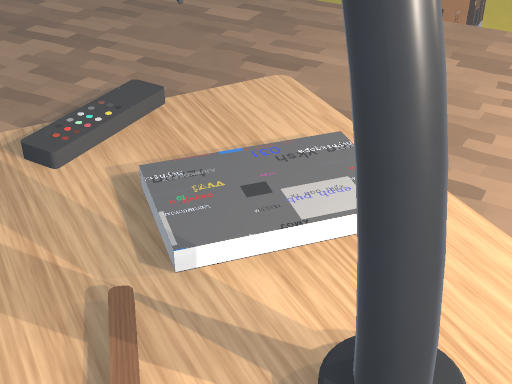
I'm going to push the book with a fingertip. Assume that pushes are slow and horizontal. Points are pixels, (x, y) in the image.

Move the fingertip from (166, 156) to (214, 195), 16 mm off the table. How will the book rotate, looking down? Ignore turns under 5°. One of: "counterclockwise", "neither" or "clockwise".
counterclockwise
